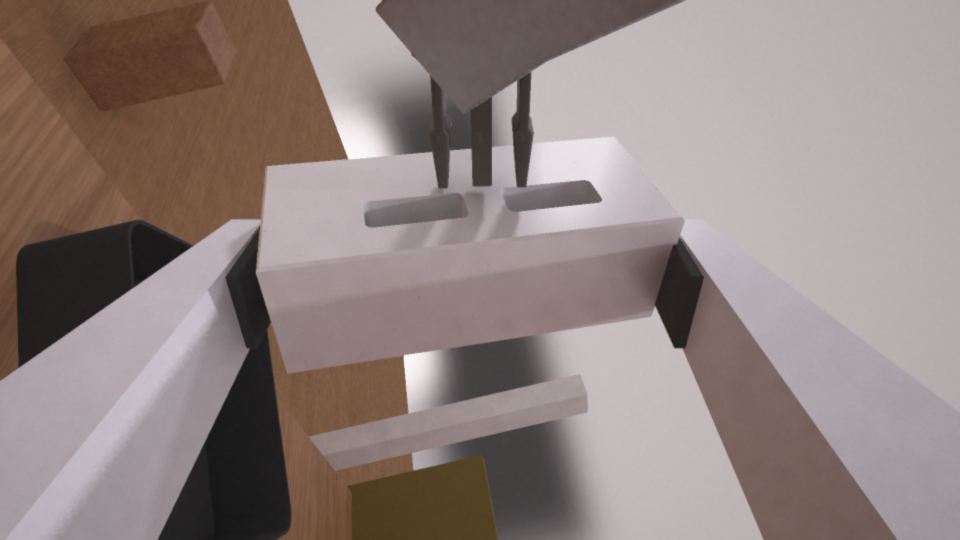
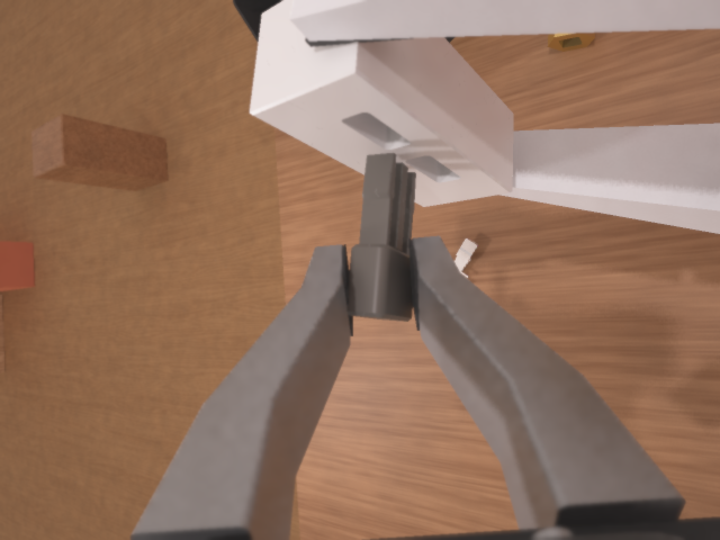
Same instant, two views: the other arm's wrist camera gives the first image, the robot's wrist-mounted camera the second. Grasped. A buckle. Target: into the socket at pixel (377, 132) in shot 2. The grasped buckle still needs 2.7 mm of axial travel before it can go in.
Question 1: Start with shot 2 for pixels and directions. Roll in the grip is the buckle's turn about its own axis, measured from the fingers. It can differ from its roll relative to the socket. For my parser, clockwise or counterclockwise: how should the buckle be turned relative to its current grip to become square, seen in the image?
clockwise
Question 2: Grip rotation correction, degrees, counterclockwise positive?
-23°
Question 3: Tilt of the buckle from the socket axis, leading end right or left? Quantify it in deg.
Right, 1 deg
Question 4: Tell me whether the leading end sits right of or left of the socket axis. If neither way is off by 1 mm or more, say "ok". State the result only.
Right
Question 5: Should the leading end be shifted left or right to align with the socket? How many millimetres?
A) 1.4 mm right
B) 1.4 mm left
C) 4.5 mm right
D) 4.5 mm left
D
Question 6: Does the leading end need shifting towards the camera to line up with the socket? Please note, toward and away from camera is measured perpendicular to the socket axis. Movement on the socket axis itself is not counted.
Yes
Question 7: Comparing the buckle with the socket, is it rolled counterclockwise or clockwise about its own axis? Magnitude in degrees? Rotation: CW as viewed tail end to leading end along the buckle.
Clockwise, 13 deg
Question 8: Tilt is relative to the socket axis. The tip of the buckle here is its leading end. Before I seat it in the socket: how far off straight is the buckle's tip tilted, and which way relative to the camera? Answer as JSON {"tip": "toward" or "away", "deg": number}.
{"tip": "toward", "deg": 4}
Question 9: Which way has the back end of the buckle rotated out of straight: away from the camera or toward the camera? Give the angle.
Away from the camera, 4°
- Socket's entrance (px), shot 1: [551, 195]
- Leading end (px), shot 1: [482, 177]
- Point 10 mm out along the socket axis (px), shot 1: [557, 150]
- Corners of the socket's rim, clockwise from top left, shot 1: [498, 188], [588, 179], [604, 202], [510, 212]
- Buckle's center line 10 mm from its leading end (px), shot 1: [481, 130]
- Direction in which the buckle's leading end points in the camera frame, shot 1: [0.01, 0.77, 0.64]
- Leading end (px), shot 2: [392, 164]
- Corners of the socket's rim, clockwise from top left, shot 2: [339, 120], [366, 111], [413, 143], [386, 150]
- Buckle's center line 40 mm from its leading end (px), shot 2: [380, 309]
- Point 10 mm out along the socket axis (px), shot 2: [374, 170]
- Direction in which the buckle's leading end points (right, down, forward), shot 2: [0.09, -0.99, 0.12]
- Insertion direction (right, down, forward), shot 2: [0.07, -0.98, 0.18]
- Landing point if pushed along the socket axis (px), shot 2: [393, 155]
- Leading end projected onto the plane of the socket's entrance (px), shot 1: [481, 188]
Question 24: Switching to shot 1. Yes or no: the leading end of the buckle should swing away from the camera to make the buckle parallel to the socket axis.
Yes
